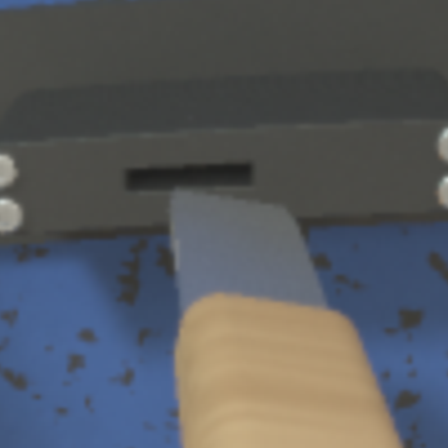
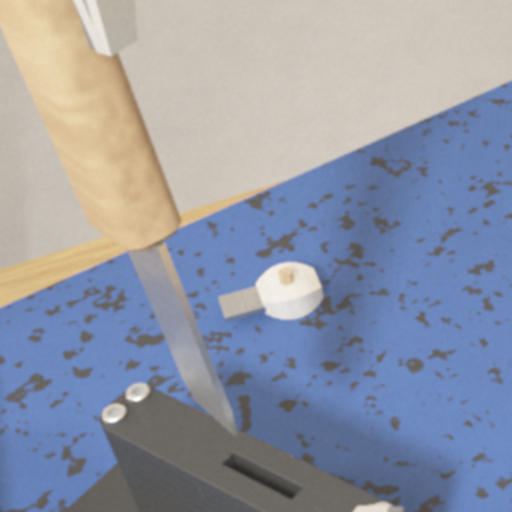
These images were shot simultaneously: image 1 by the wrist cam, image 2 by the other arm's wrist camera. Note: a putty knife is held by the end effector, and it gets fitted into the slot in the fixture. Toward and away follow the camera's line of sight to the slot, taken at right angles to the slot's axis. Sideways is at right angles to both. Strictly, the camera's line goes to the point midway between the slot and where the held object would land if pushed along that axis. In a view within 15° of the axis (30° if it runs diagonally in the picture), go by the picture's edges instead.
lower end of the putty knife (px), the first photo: (228, 200)
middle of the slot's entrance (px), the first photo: (189, 178)
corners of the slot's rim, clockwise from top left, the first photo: (124, 170), (252, 163), (254, 185), (126, 193)
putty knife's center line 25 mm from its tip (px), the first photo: (242, 254)
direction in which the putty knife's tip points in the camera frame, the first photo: [-0.04, -0.47, 0.88]
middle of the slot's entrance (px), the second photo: (261, 474)
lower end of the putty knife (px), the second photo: (216, 417)
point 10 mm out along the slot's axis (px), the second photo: (254, 449)
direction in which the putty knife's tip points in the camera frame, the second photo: [0.14, 0.73, 0.67]
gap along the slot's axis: 20 mm
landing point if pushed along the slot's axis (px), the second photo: (233, 469)
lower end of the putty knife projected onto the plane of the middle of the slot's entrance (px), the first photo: (230, 163)
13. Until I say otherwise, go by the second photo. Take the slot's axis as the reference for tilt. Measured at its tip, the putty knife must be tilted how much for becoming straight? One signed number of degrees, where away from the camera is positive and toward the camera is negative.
+4°
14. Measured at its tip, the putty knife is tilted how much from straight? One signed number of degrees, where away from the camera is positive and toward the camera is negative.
-4°
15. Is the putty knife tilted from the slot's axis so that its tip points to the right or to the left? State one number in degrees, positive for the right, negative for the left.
3
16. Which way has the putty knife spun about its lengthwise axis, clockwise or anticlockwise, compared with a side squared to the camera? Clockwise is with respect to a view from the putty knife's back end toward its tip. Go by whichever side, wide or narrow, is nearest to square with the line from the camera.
anticlockwise
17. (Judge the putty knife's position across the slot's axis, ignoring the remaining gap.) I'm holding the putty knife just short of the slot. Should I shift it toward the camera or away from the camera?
I should shift it toward the camera.
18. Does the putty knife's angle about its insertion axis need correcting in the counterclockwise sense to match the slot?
Yes.
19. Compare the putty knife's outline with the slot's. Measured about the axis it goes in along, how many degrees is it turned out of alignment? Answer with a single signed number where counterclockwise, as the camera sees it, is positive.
-15 degrees
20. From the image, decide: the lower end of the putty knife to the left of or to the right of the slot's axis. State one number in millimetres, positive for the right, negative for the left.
-7
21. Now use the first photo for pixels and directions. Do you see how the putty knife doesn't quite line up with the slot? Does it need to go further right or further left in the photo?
It needs to go further left.
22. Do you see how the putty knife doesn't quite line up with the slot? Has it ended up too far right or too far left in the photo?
It's ended up too far right.
